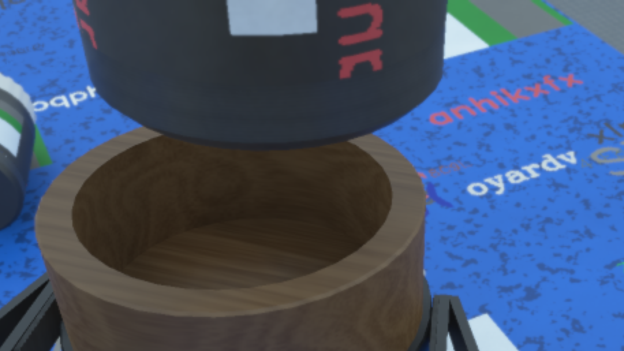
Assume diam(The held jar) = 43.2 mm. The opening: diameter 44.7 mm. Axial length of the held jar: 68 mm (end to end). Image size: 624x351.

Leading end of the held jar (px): (272, 74)
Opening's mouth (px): (236, 194)
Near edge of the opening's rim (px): (243, 288)
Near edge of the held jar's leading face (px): (285, 150)
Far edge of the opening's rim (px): (230, 122)
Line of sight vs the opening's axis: 59°
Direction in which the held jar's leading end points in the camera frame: [-0.04, 0.74, 0.67]
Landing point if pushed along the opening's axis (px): (284, 203)
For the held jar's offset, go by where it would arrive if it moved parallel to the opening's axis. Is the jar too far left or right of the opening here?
right
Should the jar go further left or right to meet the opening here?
left
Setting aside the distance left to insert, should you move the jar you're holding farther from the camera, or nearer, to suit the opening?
Farther
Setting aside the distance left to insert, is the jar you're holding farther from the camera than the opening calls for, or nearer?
Nearer
